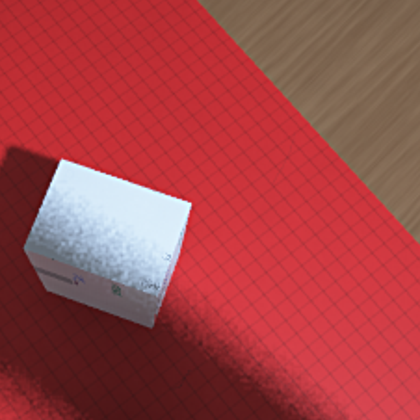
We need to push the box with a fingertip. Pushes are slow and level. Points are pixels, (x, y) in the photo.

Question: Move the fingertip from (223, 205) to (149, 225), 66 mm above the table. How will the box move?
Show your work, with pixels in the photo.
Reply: In the photo, it goes mostly left.
The center of mass is at (111, 251). Projected to the push's height, it's at (109, 236).
The push's line passes through the center of mass.
Pushing left, through the center of mass, slides it with almost no turn.
Answer: It slides along with almost no turn.
